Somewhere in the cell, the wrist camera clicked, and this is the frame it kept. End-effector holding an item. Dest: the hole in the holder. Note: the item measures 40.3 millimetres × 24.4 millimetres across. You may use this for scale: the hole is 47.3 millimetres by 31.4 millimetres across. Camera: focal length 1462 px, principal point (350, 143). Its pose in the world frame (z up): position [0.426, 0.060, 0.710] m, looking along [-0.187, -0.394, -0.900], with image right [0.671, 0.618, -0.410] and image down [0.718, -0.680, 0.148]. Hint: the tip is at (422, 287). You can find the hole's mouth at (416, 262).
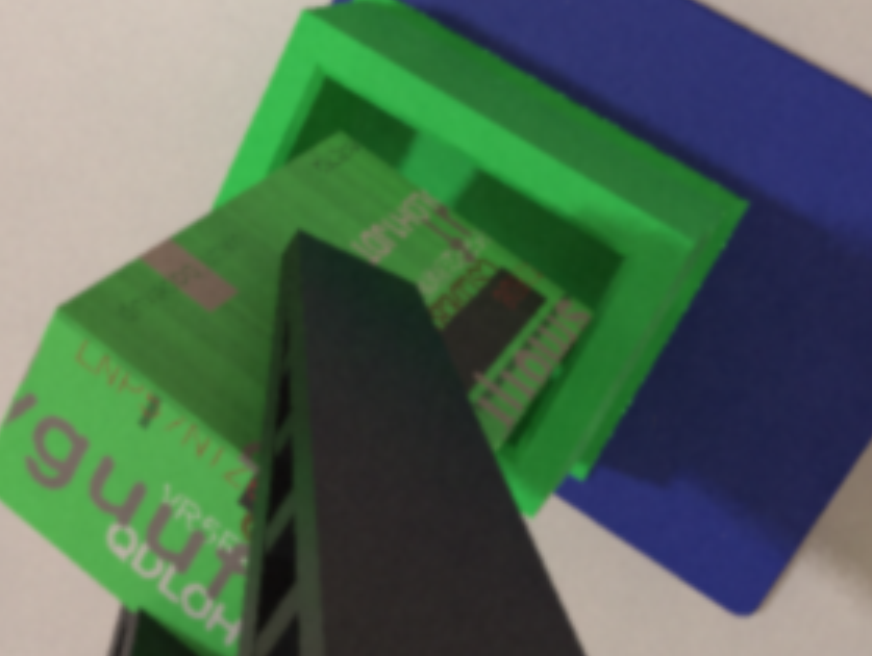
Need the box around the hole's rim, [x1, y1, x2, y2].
[232, 75, 623, 452]

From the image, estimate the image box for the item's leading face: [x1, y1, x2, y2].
[270, 134, 590, 438]

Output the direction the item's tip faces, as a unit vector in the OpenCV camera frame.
[0.42, -0.27, 0.86]

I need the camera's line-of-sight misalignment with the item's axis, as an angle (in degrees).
32°

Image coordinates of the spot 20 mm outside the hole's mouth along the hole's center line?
(356, 298)

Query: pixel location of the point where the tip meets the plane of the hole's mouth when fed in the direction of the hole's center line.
(429, 283)

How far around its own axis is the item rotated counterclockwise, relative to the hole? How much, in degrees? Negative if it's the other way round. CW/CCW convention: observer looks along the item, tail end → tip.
-5

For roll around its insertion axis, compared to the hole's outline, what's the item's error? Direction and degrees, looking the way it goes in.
Clockwise 5°

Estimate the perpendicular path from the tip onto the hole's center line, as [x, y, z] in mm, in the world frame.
[-3.2, 0.6, 0.0]

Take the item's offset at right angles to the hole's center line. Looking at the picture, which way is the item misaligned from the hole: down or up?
Down

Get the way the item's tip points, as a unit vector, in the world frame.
[-0.07, 0.11, -0.99]

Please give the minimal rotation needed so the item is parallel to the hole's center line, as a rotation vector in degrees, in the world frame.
[-6, -4, 0]

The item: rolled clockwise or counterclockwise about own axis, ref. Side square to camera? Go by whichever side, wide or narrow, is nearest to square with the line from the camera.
counterclockwise

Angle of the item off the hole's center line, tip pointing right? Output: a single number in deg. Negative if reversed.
1

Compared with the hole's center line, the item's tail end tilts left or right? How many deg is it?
left, 1°

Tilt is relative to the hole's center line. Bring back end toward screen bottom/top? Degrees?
Toward screen top, 7°

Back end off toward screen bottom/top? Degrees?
Toward screen bottom, 7°

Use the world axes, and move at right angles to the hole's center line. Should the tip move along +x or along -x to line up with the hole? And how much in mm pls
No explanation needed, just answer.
-x, 3 mm
